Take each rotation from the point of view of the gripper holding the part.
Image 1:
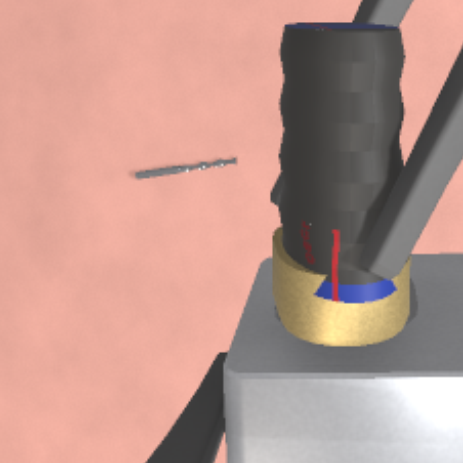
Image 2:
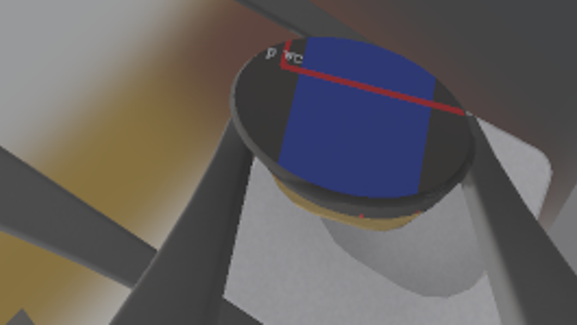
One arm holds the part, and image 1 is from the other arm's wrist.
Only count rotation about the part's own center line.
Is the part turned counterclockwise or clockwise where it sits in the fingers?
clockwise
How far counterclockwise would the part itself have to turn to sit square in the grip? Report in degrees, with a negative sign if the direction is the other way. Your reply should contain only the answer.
15
